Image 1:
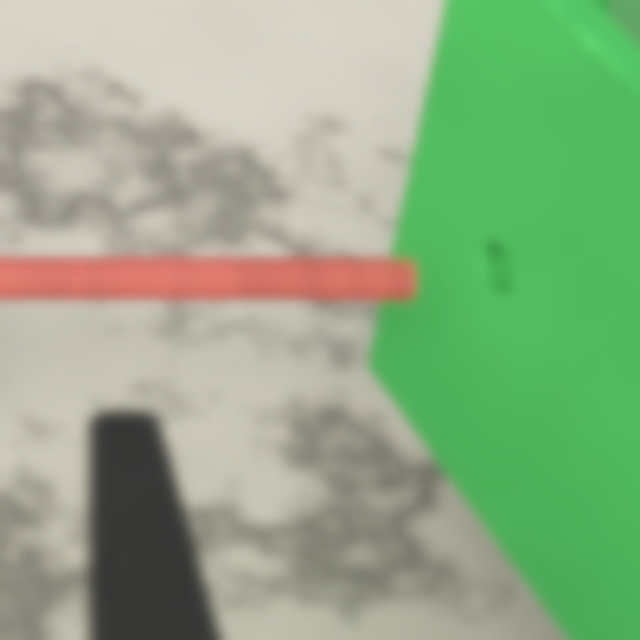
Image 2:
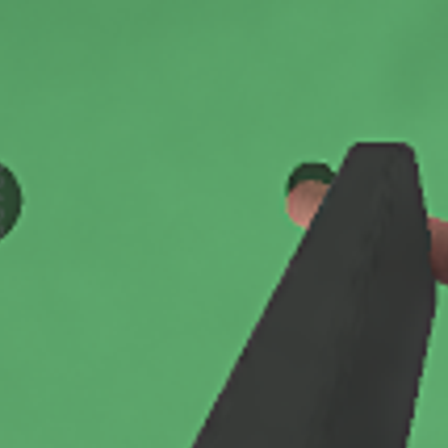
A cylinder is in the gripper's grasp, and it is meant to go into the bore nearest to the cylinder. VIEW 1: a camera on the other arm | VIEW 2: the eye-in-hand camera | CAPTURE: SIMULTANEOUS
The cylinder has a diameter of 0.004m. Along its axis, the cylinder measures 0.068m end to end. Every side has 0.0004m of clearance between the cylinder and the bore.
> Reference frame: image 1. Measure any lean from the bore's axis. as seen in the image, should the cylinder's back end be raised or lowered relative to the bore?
it should be lowered.

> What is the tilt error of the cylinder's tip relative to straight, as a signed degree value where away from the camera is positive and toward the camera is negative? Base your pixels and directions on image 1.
-11°

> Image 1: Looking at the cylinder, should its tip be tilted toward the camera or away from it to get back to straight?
away
